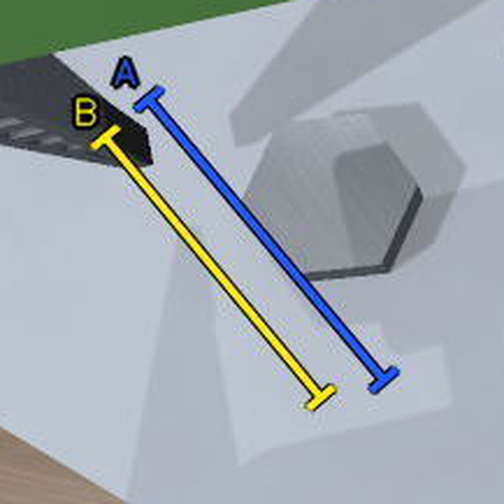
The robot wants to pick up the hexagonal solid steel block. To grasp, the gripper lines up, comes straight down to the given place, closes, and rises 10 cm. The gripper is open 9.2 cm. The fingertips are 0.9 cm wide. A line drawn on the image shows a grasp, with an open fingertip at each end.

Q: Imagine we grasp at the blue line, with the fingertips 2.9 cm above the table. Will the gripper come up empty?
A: Yes.
